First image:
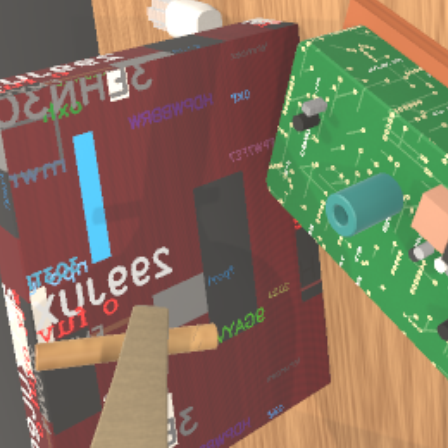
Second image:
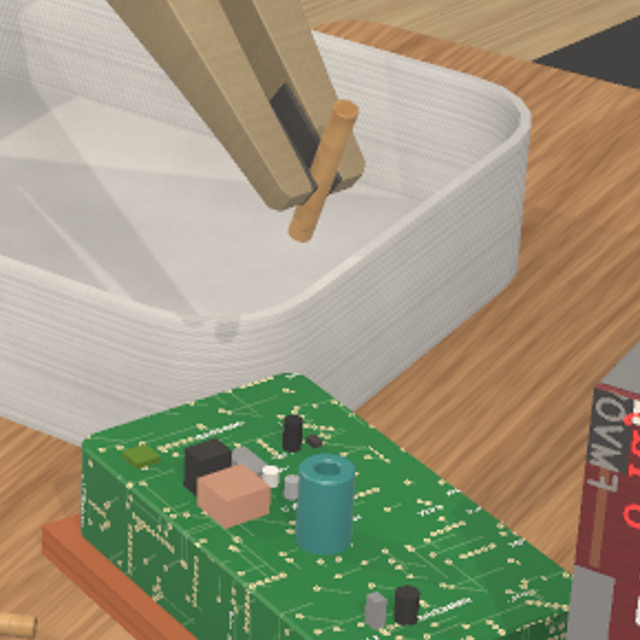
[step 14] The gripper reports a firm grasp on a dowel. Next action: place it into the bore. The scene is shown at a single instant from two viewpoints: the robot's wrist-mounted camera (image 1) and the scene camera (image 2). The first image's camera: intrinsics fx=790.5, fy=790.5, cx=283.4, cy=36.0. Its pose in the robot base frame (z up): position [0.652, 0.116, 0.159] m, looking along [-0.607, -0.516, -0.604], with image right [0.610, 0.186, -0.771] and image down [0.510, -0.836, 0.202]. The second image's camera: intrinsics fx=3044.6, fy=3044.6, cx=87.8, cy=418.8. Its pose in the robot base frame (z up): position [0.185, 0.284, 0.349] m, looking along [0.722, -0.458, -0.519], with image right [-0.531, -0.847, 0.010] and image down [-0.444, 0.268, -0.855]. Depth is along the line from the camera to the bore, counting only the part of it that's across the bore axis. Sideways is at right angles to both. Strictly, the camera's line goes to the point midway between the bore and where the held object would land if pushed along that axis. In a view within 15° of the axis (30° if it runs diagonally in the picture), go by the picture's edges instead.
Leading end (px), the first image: (215, 335)
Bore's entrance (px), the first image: (339, 216)
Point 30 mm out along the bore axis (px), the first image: (236, 264)
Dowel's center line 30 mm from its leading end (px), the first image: (52, 355)
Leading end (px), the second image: (299, 233)
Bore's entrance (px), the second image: (327, 467)
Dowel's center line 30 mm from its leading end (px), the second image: (342, 119)
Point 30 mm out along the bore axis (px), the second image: (335, 328)
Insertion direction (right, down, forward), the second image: [-0.01, 0.85, 0.52]
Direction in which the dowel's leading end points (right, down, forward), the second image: [-0.20, 0.62, 0.76]
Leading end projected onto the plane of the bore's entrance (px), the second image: (289, 437)
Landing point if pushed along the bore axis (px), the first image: (375, 251)

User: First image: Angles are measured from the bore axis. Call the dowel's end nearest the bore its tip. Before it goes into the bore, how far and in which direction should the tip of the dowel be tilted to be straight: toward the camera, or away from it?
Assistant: 11° away from the camera

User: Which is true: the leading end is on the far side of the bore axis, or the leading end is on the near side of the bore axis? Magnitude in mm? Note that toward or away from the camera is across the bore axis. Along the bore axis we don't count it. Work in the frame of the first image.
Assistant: Near side, 6.3 mm

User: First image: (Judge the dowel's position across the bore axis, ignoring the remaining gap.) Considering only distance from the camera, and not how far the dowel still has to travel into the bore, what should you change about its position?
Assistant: Move it farther from the camera

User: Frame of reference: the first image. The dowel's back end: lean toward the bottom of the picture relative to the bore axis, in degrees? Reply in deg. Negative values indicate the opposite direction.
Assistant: -19

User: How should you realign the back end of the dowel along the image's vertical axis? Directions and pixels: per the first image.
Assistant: Tilt it down

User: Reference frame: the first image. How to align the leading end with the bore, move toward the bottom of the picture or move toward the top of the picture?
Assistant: Up

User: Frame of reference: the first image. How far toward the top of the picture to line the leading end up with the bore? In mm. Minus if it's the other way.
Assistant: 10.7

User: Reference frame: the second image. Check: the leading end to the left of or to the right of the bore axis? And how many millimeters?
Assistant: Left, 7.5 mm

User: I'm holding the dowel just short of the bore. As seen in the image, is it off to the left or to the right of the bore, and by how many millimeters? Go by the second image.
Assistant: To the left, 7.5 mm
